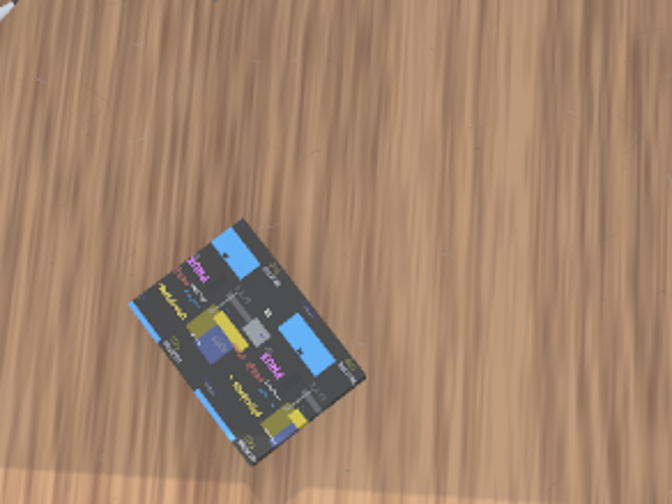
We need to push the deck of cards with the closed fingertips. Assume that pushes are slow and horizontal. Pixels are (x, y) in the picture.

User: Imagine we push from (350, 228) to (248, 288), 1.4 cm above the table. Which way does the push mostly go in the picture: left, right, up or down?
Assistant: left

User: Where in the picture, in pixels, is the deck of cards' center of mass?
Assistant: (248, 341)

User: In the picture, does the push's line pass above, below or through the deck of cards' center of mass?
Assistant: Above it

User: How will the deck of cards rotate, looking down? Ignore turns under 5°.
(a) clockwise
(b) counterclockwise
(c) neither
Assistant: b
